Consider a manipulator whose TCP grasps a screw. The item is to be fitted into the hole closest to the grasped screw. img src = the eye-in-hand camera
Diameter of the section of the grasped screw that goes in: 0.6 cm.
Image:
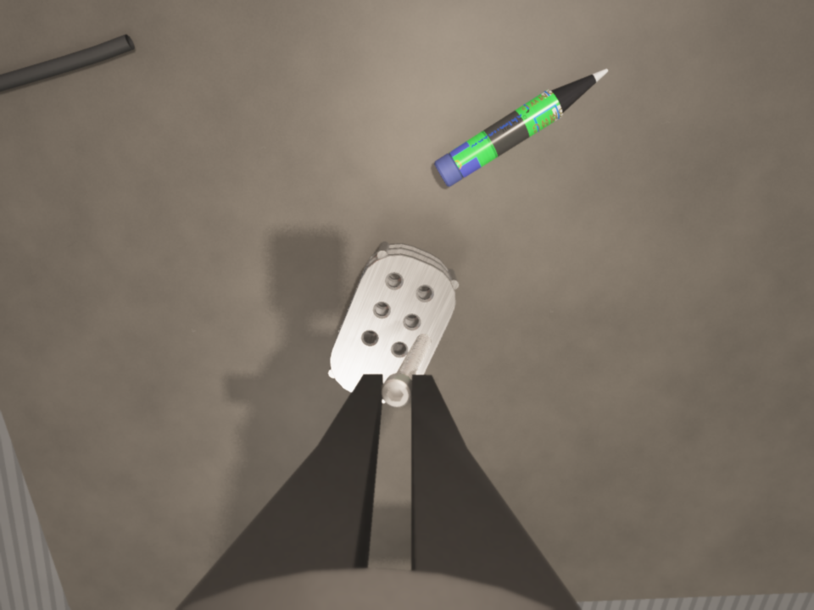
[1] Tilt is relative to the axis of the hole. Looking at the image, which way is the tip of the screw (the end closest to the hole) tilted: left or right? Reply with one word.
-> right

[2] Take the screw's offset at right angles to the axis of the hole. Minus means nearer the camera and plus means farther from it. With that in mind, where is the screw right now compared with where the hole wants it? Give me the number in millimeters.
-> -1.4 mm

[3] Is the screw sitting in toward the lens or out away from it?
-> in

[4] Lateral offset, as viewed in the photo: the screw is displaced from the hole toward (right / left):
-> Left

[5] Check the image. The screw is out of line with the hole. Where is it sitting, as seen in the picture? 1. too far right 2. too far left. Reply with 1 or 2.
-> 2
